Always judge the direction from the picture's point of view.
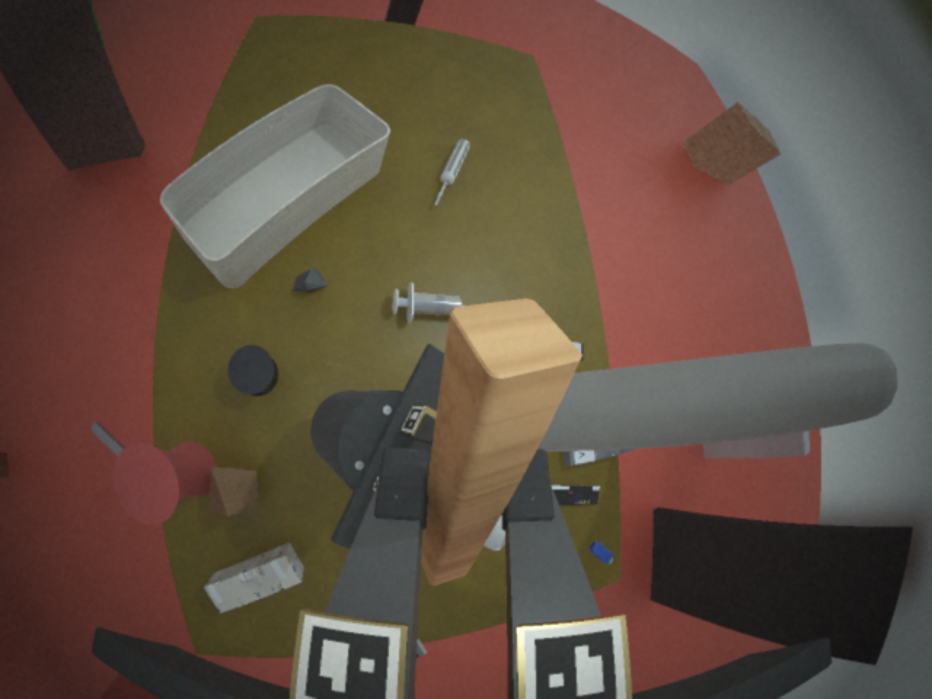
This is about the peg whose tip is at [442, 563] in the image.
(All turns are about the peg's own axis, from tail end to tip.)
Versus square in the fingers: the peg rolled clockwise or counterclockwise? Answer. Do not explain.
counterclockwise
